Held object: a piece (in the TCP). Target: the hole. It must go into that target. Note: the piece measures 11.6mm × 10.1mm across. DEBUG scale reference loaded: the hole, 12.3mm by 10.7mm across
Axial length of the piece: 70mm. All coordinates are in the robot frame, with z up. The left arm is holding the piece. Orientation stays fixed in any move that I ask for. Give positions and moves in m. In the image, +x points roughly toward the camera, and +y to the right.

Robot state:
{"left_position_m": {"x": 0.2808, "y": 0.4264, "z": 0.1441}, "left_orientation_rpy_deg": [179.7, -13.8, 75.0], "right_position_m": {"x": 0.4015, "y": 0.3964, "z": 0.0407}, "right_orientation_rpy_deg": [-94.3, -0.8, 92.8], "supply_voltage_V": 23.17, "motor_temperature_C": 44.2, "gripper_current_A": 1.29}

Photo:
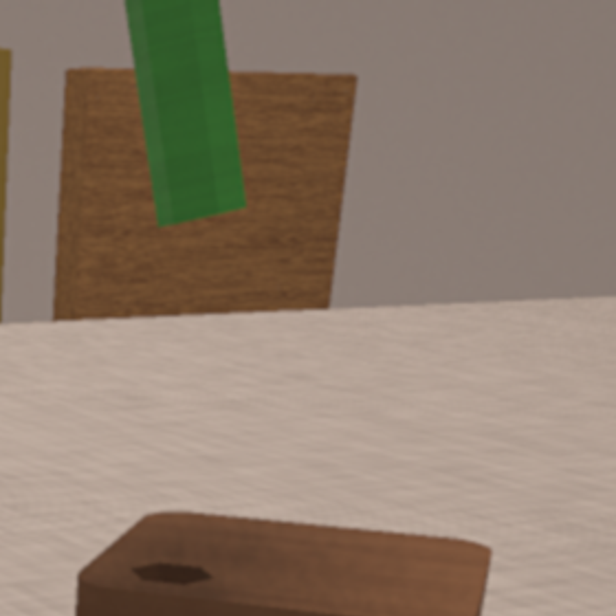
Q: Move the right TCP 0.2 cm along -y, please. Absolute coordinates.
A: {"x": 0.4015, "y": 0.3944, "z": 0.0407}

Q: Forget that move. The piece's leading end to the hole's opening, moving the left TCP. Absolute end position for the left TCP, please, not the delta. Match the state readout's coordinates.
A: {"x": 0.2801, "y": 0.4266, "z": 0.0964}
